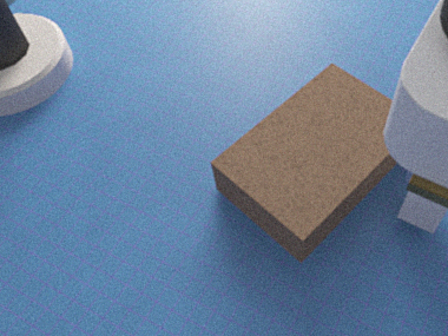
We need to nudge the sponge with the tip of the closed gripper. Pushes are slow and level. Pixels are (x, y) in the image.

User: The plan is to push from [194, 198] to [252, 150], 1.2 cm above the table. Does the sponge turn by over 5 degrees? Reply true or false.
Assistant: true
